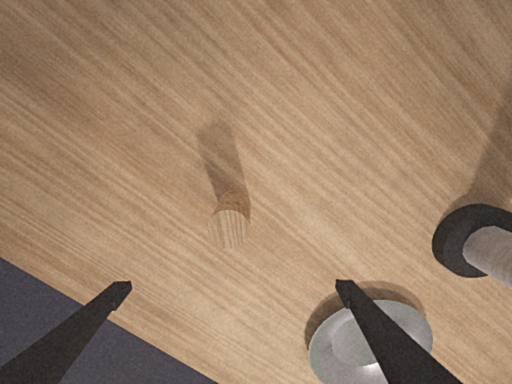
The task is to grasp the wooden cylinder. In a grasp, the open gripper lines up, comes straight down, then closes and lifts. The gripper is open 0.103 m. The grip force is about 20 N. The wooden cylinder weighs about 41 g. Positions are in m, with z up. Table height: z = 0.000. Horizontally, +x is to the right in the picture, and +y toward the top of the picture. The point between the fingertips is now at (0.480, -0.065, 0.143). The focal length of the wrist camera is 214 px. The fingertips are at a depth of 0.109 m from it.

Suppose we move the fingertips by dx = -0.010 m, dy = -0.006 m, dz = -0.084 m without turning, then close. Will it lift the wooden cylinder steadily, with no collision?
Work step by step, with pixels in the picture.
Open fingertips: (173, 225) and (288, 224)
Their height above the table: 0.059 m
Way in: clear.
The fingers overlap it by 0.007 m from their tips.
Width at the pads: 0.035 m
Once gripped, the pads press on it head-on.
Weight: about 41 g
Center of mass: (232, 215), 0.001 m horizontally from the middle of where it's gripped
The pads can hold that.
Answer: Yes

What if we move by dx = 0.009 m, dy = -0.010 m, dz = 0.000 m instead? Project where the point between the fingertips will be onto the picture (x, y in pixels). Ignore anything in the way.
(251, 299)

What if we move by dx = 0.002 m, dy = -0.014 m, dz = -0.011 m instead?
(239, 290)
